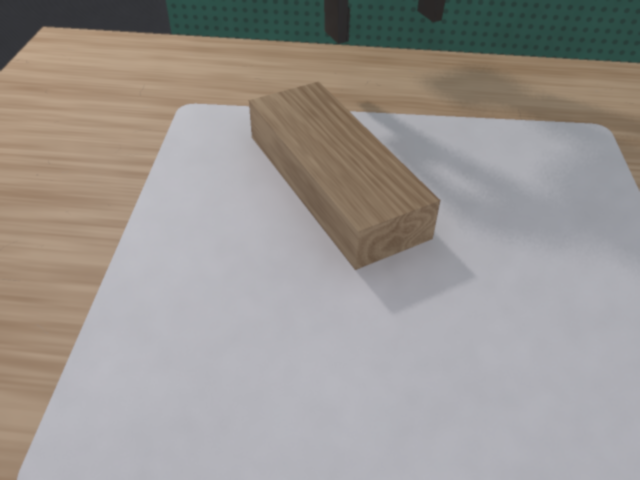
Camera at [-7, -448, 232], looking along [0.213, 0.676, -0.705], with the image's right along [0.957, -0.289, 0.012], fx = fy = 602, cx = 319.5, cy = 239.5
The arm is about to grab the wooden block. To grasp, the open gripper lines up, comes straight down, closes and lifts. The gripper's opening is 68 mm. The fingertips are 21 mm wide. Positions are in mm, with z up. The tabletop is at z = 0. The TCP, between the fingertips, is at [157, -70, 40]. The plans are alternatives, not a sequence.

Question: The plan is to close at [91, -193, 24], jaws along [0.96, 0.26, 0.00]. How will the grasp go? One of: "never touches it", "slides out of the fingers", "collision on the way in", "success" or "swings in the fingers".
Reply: success

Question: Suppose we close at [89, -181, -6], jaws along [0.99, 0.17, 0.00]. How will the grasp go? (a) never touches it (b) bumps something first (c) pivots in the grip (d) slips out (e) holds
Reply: b

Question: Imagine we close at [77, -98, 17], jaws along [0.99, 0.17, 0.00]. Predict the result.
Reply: The fingers miss it, and close on air.

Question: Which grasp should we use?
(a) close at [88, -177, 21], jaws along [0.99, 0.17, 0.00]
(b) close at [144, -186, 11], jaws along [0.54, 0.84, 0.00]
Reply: (a)

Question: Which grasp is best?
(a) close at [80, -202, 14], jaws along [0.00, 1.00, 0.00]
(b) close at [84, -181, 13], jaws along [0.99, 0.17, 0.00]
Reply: (b)

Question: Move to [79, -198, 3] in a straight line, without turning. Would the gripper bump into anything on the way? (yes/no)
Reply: yes

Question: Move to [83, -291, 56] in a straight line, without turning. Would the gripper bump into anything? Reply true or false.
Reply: false
